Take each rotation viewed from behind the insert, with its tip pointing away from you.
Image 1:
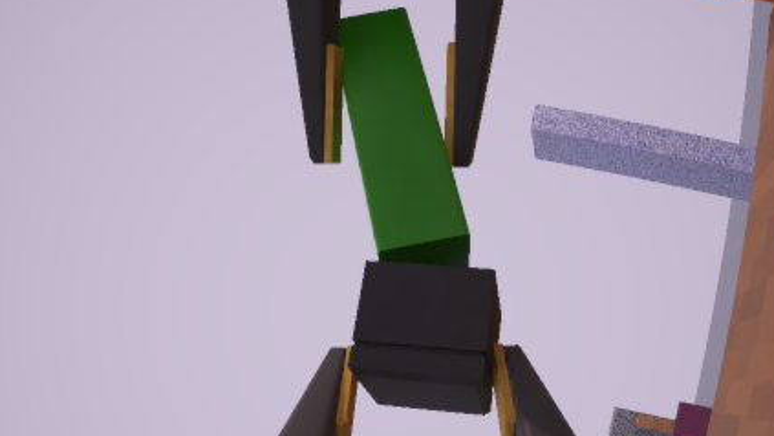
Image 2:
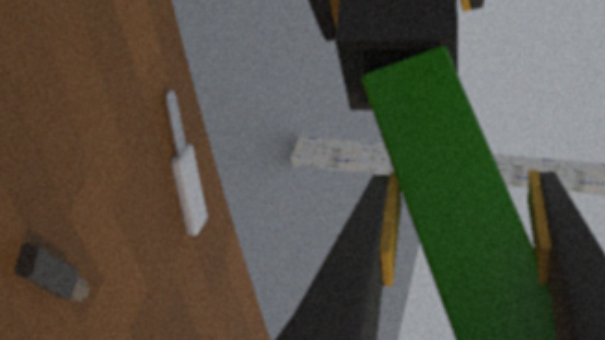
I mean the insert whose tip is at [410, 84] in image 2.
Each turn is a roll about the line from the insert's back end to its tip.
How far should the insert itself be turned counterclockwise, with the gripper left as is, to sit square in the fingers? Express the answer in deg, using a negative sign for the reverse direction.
-6
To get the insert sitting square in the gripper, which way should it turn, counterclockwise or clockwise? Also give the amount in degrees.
6° clockwise
